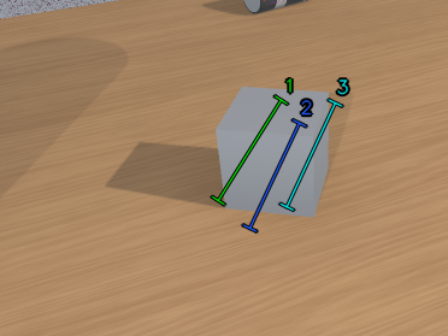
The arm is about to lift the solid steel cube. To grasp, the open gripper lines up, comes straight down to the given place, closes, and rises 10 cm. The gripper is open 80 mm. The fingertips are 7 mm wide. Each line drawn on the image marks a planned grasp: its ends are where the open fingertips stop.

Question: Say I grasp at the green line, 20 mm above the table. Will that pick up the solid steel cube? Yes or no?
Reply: Yes
